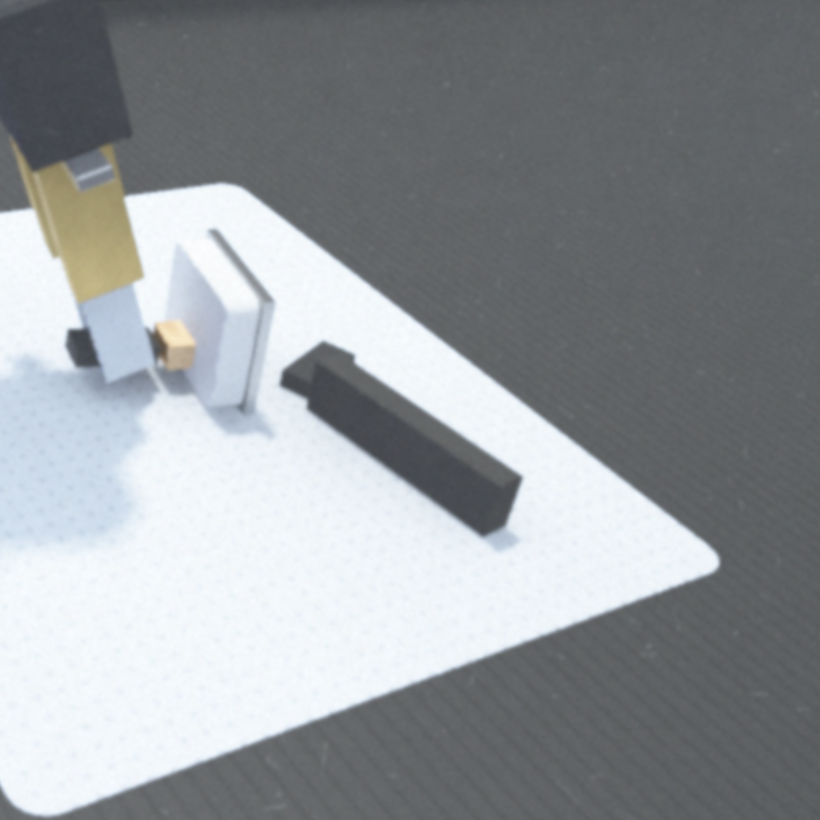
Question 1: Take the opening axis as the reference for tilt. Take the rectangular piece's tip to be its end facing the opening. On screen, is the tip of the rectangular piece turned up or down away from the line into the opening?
down
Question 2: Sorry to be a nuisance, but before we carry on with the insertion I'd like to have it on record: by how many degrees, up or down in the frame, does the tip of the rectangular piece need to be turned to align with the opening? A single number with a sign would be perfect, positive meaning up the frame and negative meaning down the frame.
+2°
